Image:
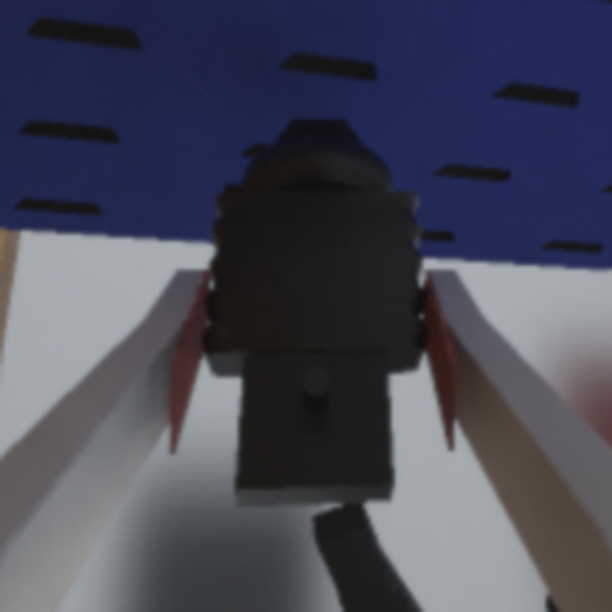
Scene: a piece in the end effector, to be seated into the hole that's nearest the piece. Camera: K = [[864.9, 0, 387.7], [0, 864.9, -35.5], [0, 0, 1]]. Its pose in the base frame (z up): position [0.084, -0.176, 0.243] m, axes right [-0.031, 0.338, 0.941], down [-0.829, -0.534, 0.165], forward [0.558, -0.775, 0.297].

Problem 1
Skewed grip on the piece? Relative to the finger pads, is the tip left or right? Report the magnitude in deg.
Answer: left, 1 degree
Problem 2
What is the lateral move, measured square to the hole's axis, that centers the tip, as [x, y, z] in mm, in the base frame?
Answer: [0.9, 6.6, 1.5]
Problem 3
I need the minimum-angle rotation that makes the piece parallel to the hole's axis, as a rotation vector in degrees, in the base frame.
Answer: [0, 3, 3]
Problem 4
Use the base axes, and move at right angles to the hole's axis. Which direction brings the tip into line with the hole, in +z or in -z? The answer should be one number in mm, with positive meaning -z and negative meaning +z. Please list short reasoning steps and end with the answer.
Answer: Move right ≈ 3.4 mm, along [0.04, 0.29, 0.95]
Move away from the camera ≈ -5.9 mm, along [-0.13, -0.95, 0.30]
z: 3.4 × 0.95 + -5.9 × 0.3 = 1.5 mm
Answer: -1.5
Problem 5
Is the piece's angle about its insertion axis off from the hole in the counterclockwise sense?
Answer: Yes.
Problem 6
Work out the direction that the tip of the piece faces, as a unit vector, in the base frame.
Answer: [0.98, -0.20, 0.05]
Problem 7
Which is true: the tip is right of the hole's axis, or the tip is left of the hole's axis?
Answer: left
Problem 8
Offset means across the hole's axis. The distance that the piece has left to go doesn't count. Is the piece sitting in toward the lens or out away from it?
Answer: out
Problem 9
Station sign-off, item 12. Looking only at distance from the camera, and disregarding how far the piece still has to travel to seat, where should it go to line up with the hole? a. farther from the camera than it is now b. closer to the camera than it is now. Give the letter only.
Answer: b
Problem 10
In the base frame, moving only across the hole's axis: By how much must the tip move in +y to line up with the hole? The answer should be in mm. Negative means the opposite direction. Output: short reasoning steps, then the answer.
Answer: Move right ≈ 3.4 mm, along [0.04, 0.29, 0.95]
Move away from the camera ≈ -5.9 mm, along [-0.13, -0.95, 0.30]
y: 3.4 × 0.29 + -5.9 × -0.95 = 6.6 mm
Answer: 6.6
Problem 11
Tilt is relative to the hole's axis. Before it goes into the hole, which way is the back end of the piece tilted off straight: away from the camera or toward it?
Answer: The back end is tilted 4° toward the camera.
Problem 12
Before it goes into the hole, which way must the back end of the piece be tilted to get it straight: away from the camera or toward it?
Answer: The back end must be tilted 4° away from the camera.
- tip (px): (318, 124)
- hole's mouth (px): (331, 66)
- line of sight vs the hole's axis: 55 degrees
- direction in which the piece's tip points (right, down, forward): [-0.05, -0.70, 0.71]
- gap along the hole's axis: 11.0 mm
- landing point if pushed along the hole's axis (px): (316, 82)
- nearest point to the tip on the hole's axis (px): (333, 108)
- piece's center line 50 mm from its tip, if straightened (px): (324, 364)
